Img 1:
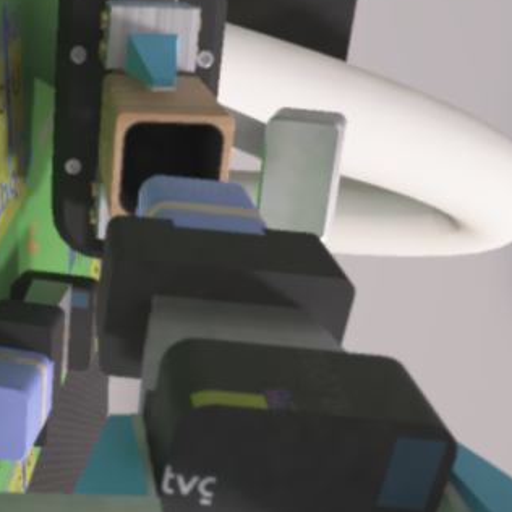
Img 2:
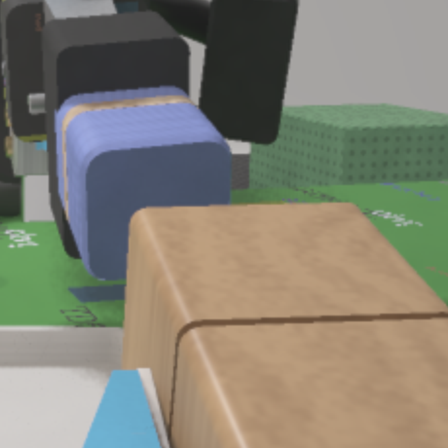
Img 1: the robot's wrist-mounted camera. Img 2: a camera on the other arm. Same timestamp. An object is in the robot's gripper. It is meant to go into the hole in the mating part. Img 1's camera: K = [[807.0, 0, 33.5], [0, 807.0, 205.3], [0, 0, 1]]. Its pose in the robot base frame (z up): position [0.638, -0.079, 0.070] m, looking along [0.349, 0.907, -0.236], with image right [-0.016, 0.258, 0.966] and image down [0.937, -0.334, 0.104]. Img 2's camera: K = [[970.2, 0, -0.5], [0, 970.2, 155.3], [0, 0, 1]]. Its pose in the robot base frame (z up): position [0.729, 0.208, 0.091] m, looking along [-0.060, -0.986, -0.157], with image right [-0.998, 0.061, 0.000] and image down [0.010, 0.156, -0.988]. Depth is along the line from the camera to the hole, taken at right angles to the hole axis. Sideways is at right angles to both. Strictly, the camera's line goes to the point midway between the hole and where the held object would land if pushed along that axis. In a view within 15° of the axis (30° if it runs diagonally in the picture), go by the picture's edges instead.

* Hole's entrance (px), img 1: (170, 170)
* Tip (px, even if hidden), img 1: (187, 227)
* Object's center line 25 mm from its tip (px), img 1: (208, 285)
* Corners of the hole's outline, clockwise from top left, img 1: (126, 122), (223, 125), (213, 216), (119, 213)
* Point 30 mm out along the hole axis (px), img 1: (192, 218)
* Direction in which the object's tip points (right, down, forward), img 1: [0.03, -0.38, 0.92]
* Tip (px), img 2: (158, 212)
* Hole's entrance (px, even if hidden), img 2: (235, 304)
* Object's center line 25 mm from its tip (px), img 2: (121, 147)
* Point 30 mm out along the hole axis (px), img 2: (177, 196)
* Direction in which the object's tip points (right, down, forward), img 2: [0.09, 0.38, -0.92]
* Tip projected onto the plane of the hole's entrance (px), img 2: (201, 303)
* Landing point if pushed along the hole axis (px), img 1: (170, 187)
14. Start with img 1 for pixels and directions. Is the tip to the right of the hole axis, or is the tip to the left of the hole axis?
Left
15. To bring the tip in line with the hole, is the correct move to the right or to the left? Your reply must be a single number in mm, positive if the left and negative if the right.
-1.6
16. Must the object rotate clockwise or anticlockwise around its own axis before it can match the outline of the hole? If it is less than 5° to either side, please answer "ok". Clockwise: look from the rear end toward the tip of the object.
ok
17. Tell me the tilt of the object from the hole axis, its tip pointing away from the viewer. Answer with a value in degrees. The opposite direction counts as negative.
-1
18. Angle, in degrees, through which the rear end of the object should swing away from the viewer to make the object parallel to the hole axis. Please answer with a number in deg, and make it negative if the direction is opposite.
-1
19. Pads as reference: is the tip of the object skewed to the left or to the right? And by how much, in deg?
1° right
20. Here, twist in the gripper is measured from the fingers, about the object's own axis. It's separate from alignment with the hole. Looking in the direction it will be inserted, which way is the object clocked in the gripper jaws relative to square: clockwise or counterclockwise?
Clockwise
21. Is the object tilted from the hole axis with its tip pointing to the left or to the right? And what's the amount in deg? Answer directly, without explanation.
1° right
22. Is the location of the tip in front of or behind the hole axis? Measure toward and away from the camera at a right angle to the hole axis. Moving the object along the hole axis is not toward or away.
Behind
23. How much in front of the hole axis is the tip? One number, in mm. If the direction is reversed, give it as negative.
-3.8
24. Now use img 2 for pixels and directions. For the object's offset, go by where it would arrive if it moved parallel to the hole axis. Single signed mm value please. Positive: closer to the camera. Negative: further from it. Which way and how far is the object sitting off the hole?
2.2
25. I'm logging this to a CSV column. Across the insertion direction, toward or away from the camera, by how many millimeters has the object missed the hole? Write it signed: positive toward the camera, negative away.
2.2
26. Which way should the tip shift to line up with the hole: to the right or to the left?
Right
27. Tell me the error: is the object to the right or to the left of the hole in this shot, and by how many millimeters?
To the left, 3.5 millimeters
